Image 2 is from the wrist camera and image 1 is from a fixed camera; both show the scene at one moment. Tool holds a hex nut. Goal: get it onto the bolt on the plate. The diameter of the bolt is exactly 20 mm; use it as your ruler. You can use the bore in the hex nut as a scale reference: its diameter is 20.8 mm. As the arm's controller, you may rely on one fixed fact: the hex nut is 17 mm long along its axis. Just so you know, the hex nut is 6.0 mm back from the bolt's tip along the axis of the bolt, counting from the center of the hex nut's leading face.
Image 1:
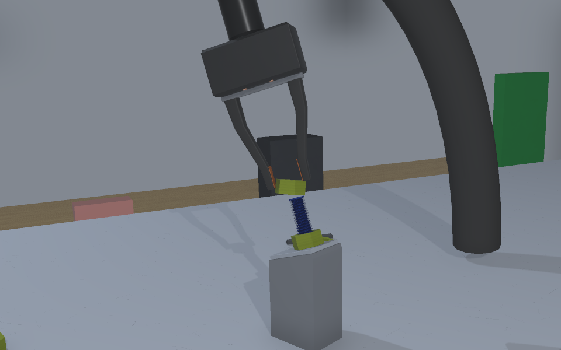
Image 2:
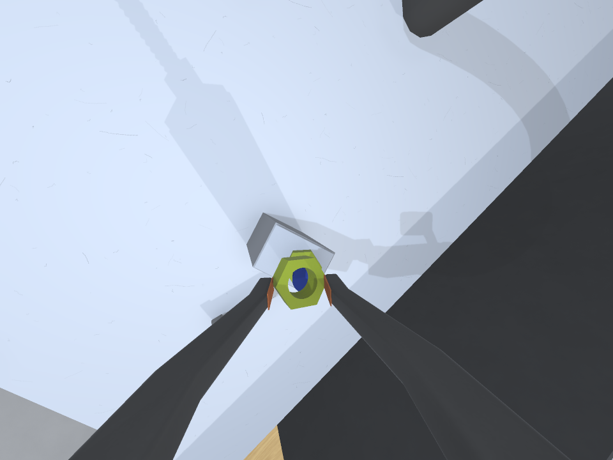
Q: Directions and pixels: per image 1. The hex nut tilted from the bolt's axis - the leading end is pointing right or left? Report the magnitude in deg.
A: left, 18.5°

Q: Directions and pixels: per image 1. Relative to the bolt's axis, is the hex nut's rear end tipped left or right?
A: right

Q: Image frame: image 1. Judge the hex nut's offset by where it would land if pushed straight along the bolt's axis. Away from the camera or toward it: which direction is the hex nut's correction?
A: Toward the camera.

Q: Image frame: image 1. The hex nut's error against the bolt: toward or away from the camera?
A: Away

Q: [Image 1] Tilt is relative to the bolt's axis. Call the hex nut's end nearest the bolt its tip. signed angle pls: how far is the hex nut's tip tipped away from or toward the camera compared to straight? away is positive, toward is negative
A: +3.1°

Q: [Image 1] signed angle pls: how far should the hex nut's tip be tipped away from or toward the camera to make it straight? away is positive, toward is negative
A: -3.1°

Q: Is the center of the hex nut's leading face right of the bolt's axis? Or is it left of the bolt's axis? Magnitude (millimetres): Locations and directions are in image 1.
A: left, 6.2 mm
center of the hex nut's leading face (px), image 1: [289, 194]
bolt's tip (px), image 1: [296, 197]
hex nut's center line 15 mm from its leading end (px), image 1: [290, 181]
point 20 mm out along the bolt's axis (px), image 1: [291, 181]
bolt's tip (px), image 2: [304, 280]
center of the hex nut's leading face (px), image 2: [295, 278]
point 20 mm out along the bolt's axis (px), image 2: [306, 289]
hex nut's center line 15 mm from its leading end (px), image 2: [302, 282]
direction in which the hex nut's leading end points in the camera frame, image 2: [-0.36, 0.00, 0.93]
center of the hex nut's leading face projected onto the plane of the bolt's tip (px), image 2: [295, 276]
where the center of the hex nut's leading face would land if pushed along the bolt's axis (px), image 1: [291, 198]

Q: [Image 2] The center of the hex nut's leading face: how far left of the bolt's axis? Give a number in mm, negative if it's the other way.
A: 7.6
